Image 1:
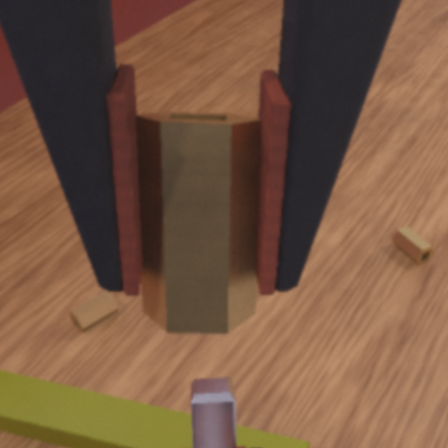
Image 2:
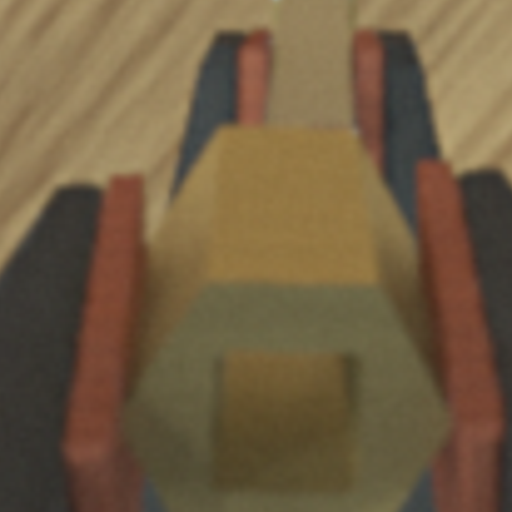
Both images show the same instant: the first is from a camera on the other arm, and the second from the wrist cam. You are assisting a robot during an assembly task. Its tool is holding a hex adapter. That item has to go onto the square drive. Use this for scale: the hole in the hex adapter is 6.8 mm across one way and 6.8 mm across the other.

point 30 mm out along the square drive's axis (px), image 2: (303, 362)
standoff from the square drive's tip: 11.1 mm
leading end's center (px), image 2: (283, 235)
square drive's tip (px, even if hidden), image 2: (309, 178)
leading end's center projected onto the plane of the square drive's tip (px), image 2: (287, 178)
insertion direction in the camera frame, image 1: [-0.01, 0.91, 0.42]
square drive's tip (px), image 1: (212, 385)
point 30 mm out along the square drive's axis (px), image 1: (206, 174)
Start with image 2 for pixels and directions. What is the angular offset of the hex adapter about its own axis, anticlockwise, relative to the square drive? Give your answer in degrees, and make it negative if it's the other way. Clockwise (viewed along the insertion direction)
-3
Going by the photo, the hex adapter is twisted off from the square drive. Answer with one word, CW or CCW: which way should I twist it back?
CCW
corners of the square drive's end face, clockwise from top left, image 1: (193, 377), (229, 376), (231, 393), (194, 395)
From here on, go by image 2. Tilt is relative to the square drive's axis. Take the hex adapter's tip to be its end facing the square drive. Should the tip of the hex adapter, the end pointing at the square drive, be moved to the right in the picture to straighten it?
Yes
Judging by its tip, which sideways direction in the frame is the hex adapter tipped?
Left
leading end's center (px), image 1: (199, 314)
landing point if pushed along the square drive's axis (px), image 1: (202, 385)
